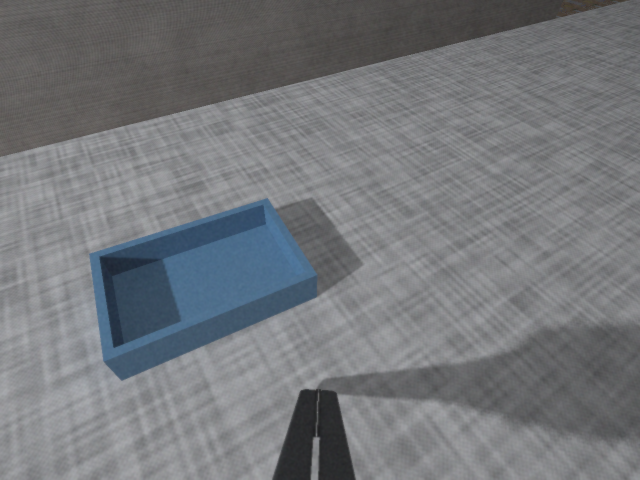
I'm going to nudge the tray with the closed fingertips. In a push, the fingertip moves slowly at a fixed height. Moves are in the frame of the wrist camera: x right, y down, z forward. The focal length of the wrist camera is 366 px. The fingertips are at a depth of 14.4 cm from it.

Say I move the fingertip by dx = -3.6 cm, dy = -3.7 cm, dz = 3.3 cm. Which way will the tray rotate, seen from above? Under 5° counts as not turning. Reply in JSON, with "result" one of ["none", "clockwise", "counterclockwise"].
{"result": "counterclockwise"}

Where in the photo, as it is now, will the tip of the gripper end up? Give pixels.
(243, 289)

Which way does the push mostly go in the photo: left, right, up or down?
up

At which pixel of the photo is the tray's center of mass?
(206, 279)
